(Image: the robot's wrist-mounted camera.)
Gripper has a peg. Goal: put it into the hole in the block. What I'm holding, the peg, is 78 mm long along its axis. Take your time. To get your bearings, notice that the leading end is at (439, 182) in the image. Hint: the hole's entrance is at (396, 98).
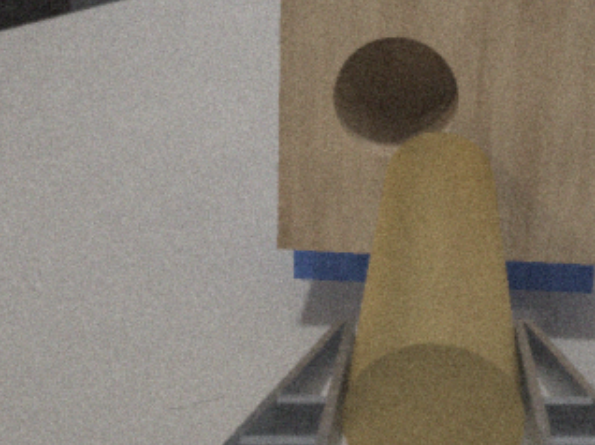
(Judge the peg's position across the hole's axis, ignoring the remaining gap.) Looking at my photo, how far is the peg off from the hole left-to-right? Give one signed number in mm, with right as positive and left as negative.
+13 mm

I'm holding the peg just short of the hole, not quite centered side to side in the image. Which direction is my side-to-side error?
Rightward.

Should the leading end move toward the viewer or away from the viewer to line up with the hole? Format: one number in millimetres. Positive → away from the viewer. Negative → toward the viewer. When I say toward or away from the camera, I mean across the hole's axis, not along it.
-21

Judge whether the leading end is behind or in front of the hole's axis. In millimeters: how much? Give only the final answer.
21 mm behind

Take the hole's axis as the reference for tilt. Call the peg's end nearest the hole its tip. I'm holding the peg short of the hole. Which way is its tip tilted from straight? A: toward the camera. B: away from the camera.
A

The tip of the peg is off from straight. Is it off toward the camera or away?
toward
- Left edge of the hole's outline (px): (333, 93)
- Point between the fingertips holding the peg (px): (434, 335)
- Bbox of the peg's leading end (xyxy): [385, 132, 494, 231]
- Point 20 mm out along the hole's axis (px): (391, 124)
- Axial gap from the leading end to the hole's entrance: 3 mm
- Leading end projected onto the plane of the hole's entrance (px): (439, 178)
